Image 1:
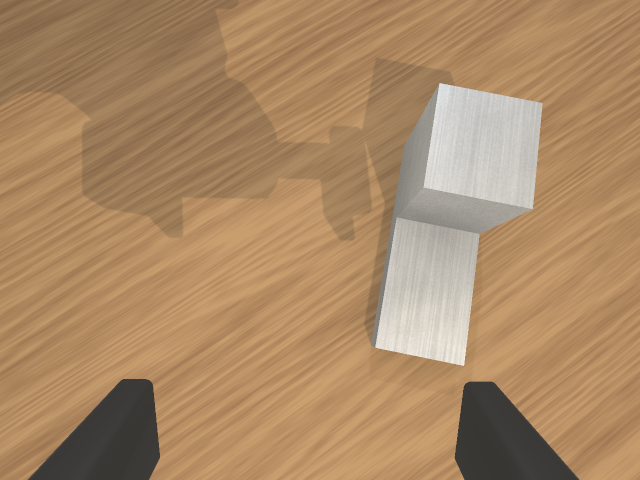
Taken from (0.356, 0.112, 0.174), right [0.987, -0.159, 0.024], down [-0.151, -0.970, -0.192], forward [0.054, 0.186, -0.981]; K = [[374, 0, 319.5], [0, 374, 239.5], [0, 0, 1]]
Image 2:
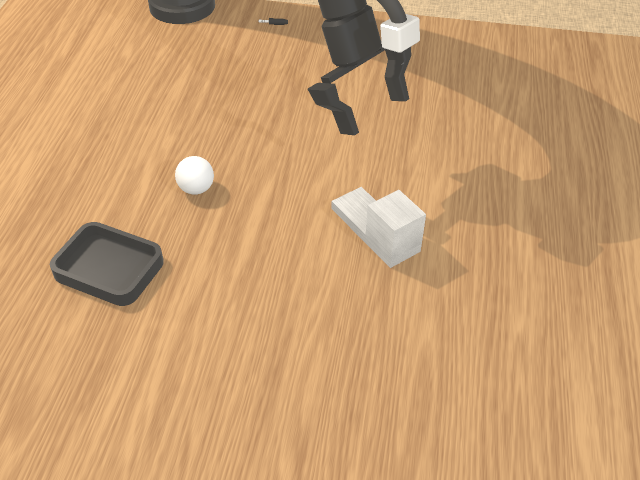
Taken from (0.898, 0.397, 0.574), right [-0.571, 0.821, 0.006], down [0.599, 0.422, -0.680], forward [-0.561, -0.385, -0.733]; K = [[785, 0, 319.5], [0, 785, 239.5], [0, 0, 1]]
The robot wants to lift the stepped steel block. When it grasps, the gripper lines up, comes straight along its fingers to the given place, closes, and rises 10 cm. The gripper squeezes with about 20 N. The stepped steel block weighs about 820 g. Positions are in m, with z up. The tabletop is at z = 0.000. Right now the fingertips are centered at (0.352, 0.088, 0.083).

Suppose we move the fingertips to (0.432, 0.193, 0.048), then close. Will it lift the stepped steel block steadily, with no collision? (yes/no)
no

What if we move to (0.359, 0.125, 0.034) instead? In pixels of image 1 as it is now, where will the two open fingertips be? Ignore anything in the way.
(221, 275) and (403, 277)
